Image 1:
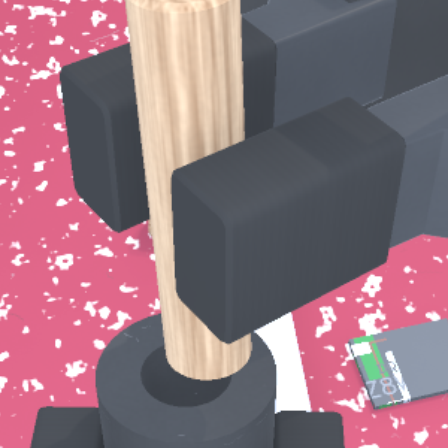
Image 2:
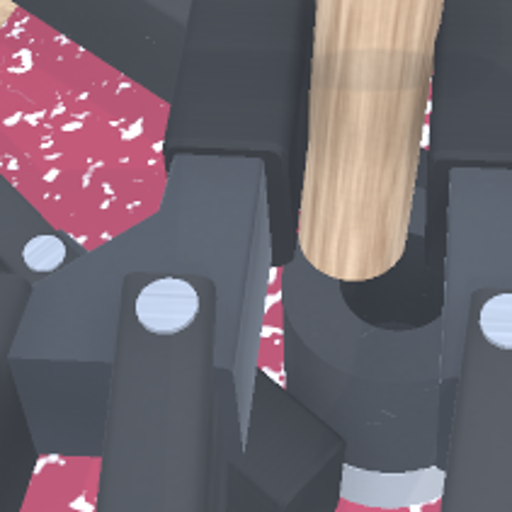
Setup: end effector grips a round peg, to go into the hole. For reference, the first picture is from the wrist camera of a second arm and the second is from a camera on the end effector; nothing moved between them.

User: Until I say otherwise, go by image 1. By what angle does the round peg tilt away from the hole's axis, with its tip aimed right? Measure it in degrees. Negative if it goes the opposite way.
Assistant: 2
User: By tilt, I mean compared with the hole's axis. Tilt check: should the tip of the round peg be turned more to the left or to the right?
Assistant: left
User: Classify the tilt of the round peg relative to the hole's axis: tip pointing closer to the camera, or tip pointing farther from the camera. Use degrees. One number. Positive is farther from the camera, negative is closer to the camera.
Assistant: -2
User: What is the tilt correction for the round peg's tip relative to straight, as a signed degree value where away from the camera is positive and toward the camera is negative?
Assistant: +2°
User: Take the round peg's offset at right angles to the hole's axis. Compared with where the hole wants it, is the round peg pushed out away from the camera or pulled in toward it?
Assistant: Pulled in
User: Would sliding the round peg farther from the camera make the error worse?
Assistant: No
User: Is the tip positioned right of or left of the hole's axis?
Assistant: Right
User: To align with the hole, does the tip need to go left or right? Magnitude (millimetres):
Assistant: 3.0 mm left
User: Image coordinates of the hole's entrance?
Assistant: [186, 372]
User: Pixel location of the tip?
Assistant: [208, 353]
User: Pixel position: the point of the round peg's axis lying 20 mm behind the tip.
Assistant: [199, 226]
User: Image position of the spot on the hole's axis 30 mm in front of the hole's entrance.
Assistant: [178, 192]
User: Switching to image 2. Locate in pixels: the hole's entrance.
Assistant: [398, 280]
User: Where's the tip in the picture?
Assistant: [352, 238]
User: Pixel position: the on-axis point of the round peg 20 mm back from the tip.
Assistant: [366, 117]
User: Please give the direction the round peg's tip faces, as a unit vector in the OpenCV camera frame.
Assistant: [-0.13, 0.68, 0.72]
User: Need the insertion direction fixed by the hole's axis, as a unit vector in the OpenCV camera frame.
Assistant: [-0.07, 0.68, 0.73]
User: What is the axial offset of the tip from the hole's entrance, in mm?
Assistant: 7.7
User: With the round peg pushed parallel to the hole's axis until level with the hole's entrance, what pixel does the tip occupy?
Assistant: [351, 280]
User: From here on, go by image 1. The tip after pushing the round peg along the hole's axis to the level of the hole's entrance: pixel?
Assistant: [209, 393]
